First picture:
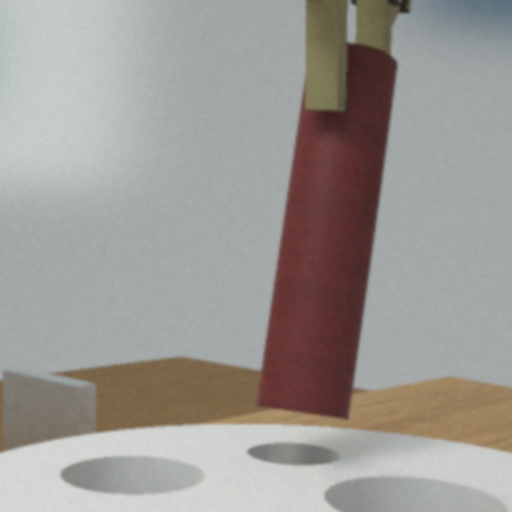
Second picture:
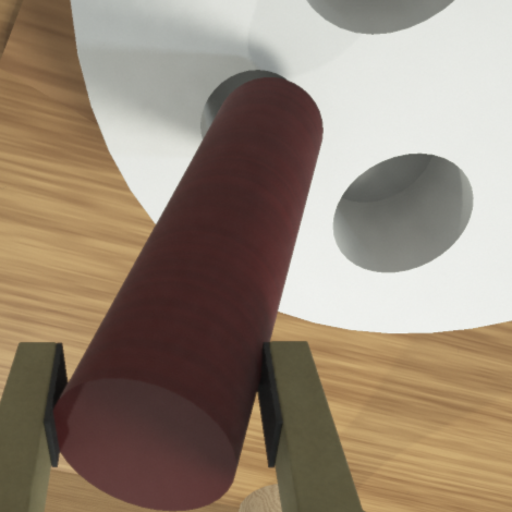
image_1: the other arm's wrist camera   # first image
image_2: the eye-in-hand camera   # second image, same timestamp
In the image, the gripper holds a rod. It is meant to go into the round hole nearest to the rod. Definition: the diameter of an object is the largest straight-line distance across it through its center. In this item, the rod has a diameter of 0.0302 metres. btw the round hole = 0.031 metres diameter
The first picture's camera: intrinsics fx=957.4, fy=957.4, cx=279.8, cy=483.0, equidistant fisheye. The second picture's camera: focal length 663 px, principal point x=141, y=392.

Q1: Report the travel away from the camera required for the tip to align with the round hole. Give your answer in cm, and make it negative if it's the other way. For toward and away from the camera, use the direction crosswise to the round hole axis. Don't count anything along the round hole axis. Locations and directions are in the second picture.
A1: 0.3
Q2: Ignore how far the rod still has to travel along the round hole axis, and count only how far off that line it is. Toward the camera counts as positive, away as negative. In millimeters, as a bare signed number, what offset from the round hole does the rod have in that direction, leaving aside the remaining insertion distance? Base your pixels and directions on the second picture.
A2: 3
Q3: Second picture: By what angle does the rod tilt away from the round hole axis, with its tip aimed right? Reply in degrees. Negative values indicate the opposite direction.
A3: 12
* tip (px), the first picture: x=302, y=413
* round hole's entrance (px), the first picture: x=293, y=453
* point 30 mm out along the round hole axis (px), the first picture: x=298, y=363
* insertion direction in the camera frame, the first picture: [-0.05, 0.96, 0.27]
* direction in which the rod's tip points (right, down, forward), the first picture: [-0.14, 0.99, 0.07]
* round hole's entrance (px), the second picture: x=252, y=124
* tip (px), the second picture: x=267, y=133
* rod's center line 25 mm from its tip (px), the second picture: x=251, y=174
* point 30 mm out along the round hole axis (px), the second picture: x=257, y=171
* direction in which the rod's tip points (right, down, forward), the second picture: [0.29, -0.68, 0.68]
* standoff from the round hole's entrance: 1.5 cm
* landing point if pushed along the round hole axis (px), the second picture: x=264, y=112
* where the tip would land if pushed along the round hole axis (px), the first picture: x=299, y=457
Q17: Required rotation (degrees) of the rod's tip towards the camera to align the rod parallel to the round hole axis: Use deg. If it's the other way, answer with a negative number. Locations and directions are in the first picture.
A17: -12
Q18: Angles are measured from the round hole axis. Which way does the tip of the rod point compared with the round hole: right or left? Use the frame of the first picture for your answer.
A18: Left
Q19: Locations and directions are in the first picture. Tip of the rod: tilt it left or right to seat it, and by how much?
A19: Right by 5°
